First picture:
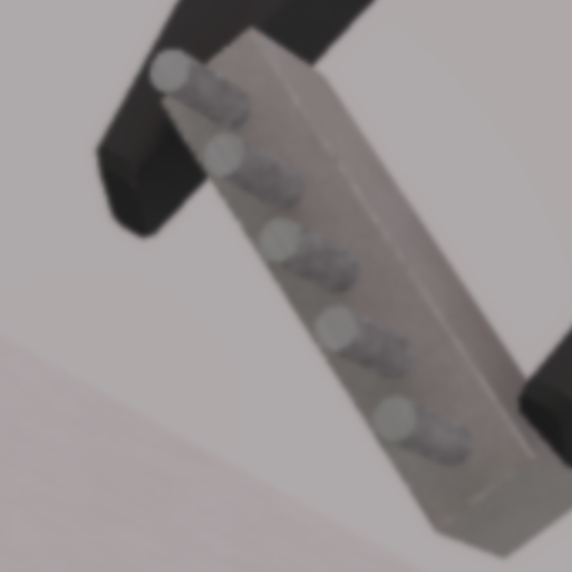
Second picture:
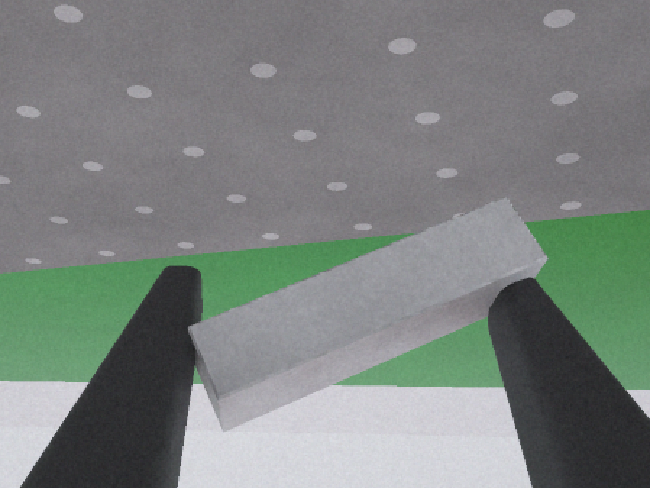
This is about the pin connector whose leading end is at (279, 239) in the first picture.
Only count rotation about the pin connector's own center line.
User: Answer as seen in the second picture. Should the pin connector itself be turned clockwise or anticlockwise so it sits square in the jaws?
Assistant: clockwise
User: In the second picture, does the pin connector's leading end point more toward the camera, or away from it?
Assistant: away
